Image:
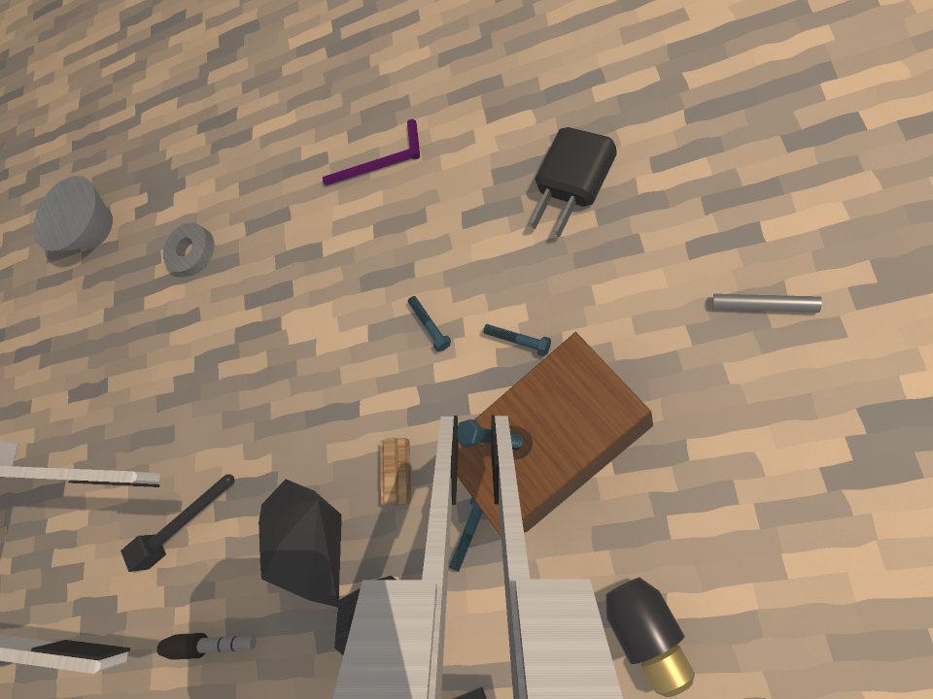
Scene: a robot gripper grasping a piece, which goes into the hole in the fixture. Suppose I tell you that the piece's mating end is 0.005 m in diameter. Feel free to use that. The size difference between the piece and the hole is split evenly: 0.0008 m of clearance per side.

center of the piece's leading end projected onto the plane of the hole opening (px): (518, 441)
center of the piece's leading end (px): (517, 441)
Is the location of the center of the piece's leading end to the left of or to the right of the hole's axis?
right
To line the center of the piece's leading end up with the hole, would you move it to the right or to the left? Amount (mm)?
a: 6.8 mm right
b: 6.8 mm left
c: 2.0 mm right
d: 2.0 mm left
d
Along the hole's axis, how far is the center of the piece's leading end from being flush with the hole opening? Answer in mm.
Can't tell exactly from nearly end-on: probably 0 to 20 mm. A look from the side would settle it.
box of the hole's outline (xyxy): [504, 432, 522, 450]
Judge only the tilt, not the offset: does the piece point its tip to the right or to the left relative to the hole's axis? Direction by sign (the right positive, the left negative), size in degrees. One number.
18
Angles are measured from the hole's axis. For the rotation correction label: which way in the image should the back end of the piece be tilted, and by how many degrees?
Right, 18°
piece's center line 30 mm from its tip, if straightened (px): (494, 431)
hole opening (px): (513, 441)
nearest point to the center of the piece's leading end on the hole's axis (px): (512, 441)
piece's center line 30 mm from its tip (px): (467, 433)
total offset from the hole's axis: 2.0 mm
